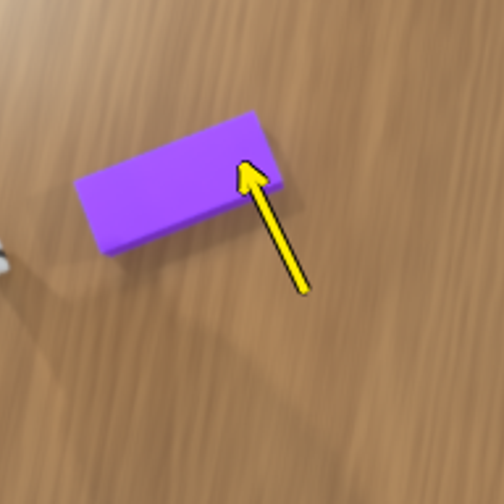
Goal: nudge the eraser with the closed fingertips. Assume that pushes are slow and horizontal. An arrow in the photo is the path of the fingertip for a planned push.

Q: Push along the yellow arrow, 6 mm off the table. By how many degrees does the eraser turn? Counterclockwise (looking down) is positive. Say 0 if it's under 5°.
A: 22
